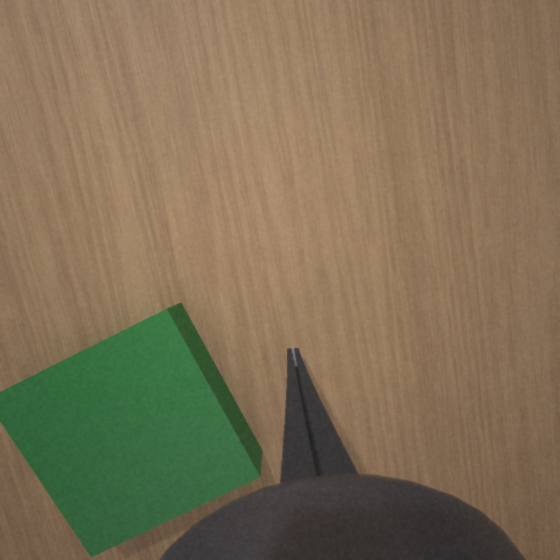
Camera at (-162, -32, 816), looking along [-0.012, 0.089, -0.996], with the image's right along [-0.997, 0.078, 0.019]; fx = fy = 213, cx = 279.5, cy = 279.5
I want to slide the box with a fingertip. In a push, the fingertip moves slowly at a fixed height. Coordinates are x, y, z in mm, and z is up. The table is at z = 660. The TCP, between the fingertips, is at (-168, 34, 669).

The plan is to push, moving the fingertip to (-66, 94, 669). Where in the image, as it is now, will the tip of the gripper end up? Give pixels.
(159, 442)

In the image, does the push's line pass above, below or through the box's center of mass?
Below it

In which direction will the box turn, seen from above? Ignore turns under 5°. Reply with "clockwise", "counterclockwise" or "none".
clockwise

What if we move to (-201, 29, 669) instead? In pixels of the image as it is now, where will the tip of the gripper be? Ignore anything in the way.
(337, 341)

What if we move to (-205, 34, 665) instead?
(341, 345)
